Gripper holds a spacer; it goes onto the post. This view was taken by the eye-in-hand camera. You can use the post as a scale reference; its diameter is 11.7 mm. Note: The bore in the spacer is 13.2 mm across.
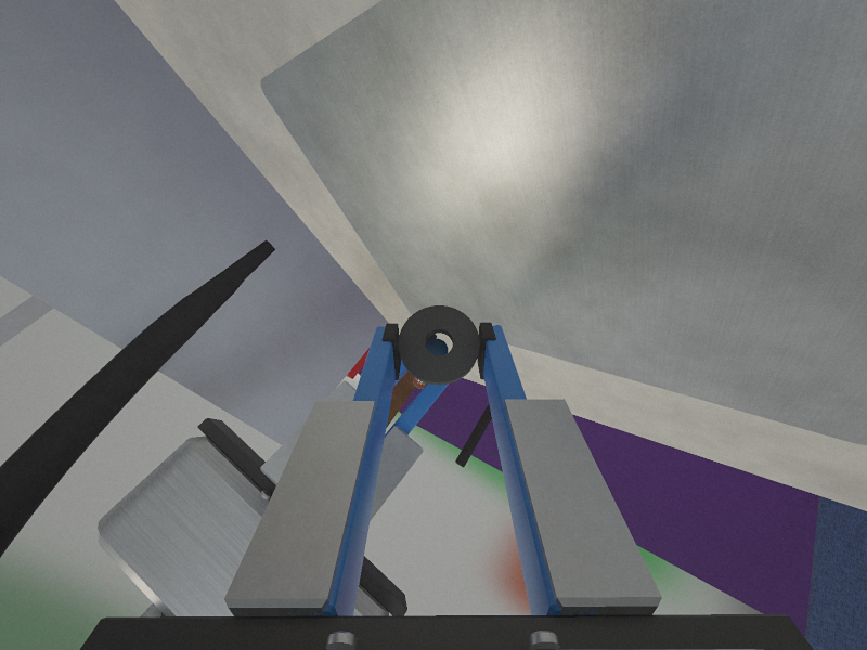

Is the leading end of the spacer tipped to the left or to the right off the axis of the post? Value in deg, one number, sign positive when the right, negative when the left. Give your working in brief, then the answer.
Leading end at [439, 345]
10 mm back along its center line: [438, 338]
If it were straight, that would be at [441, 341]
The difference has a component of 2.4 px to the left
At about 2.2 px/mm, that's 2.4 / 2.2 = 1.1 mm
Its rear end leans asin(1.1 / 10) = 6° that way, so its leading end points to the right
=> 6
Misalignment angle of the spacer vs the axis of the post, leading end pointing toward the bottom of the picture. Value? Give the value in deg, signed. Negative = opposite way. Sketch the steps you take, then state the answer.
Leading end at [439, 345]
10 mm back along its center line: [438, 338]
If it were straight, that would be at [441, 341]
The difference has a component of 2.4 px toward the top of the picture
At about 2.15 px/mm, that's 2.4 / 2.15 = 1.1 mm
Its rear end leans asin(1.1 / 10) = 6° that way, so its leading end points toward the bottom of the picture
=> 6
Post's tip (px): [436, 349]
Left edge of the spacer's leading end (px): [399, 346]
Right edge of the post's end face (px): [448, 349]
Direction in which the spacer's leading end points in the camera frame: [0.01, 0.39, 0.92]
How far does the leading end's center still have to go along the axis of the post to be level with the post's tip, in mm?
Unclear from nearly end-on: about 0 to 15 mm. A side view would help.
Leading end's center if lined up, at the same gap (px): [439, 345]
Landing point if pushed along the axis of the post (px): [436, 350]
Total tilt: 9°
